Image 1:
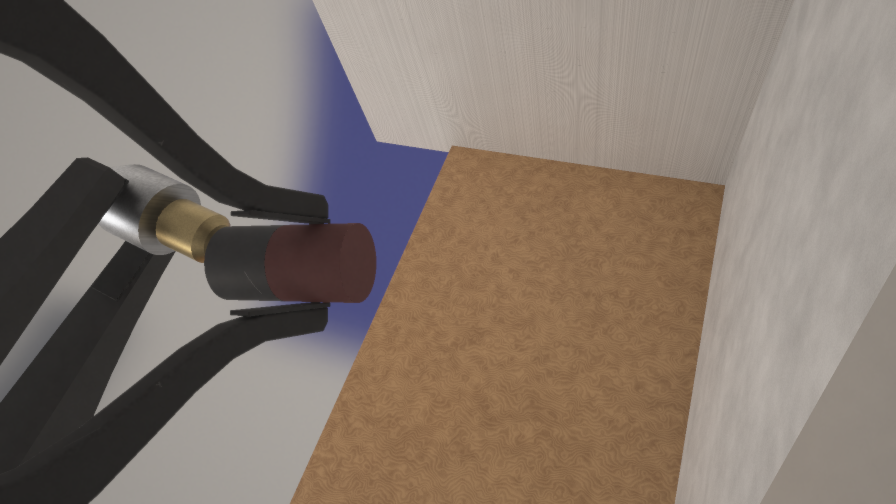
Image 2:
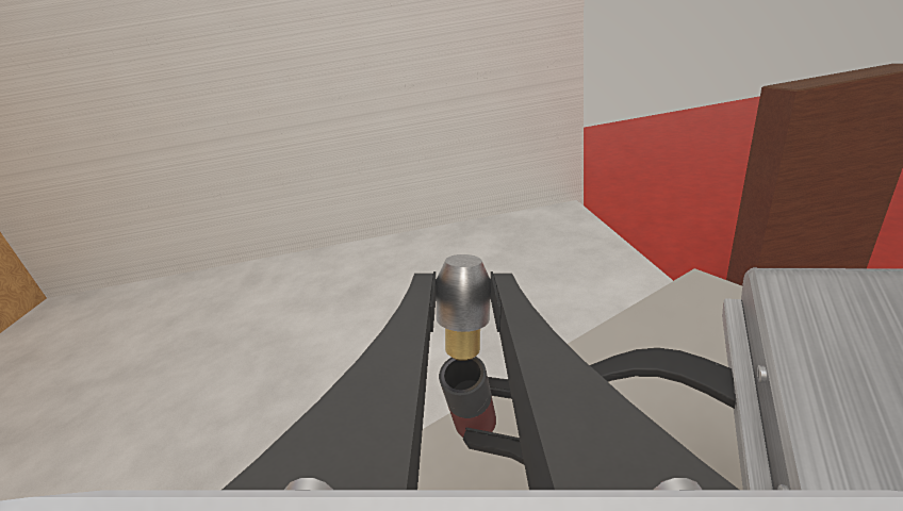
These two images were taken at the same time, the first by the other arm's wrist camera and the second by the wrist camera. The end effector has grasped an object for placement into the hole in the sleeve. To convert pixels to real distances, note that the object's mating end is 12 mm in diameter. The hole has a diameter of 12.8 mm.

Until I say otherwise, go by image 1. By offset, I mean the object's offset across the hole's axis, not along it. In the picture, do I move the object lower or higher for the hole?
Move it lower in the picture.

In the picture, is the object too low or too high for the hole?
It's too high in the picture.

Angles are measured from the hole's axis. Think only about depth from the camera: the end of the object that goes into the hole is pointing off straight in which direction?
Away from the camera

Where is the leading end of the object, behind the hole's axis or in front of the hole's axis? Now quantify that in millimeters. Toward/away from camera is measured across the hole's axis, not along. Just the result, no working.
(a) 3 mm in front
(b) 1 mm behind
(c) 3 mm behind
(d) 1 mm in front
b

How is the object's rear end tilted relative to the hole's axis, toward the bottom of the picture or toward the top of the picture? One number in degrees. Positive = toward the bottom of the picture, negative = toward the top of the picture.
-23

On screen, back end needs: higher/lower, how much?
Lower, 23°
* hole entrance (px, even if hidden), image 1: x=231, y=263
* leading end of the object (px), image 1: x=217, y=241
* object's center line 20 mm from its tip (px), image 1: x=152, y=210
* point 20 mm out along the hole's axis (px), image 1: x=160, y=263
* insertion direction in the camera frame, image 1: [0.95, -0.01, -0.30]
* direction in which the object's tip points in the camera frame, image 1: [0.89, 0.38, -0.25]
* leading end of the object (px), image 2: x=462, y=353
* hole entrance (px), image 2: x=462, y=373
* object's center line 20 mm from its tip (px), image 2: x=463, y=302
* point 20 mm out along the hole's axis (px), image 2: x=452, y=337
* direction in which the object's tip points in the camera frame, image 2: [0.00, 0.94, 0.34]
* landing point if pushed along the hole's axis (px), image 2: x=464, y=361
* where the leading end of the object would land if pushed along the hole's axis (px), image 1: x=233, y=241
